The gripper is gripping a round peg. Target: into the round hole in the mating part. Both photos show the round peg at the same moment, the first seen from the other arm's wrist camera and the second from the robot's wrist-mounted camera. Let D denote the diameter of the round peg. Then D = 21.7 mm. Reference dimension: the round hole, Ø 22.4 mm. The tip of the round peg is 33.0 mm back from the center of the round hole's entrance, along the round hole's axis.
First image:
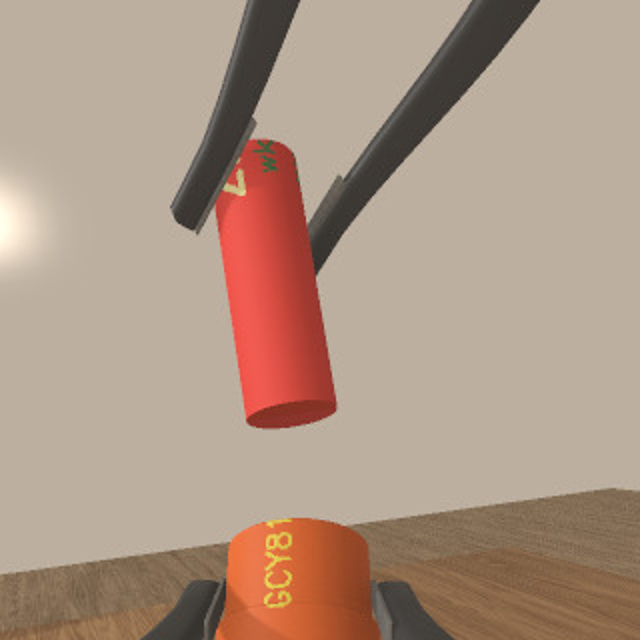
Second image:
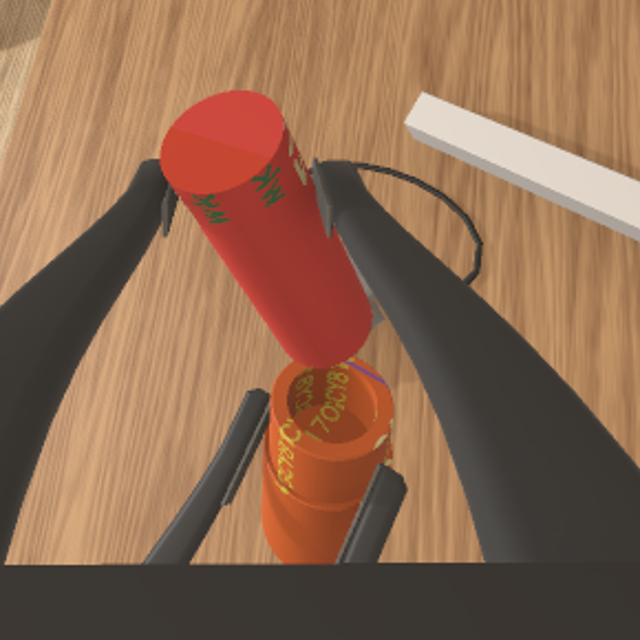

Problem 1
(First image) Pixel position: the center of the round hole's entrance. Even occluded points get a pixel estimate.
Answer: [298, 550]

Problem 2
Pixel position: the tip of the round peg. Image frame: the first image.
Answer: [292, 415]

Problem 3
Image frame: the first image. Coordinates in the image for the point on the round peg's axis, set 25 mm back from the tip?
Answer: [276, 315]

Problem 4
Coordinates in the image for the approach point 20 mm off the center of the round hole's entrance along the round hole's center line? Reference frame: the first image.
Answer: [299, 473]

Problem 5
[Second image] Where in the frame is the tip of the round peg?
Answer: [324, 320]

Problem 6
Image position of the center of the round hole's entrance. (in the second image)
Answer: [332, 401]

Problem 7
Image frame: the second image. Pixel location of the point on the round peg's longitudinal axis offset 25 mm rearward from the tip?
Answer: [290, 261]

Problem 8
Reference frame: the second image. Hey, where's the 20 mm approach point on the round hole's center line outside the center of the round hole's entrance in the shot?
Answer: [337, 347]

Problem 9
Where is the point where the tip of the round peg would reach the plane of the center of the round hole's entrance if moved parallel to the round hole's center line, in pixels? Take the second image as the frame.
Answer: [316, 412]

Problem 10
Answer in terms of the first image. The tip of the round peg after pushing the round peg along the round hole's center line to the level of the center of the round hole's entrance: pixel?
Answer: [290, 540]

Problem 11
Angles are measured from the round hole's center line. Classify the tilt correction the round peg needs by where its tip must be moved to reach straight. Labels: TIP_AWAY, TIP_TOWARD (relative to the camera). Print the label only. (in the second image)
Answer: TIP_TOWARD

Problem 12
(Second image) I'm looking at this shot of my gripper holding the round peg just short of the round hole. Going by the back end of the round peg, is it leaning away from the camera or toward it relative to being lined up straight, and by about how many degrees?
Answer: Toward the camera, 15.5°

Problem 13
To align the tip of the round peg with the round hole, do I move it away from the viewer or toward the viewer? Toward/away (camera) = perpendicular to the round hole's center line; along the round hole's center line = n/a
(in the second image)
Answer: Away

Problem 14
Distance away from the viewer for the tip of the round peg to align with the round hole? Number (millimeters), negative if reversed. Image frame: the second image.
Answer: 3.6

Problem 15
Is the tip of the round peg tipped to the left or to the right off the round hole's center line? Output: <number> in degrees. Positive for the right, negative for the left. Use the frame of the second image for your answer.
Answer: 17.3

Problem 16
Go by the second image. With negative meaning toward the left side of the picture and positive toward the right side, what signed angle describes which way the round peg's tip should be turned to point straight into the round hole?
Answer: -17.3°

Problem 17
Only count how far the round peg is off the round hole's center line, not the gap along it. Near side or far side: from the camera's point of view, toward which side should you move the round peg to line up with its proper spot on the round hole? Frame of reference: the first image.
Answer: Far side

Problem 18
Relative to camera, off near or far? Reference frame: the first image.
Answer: Near
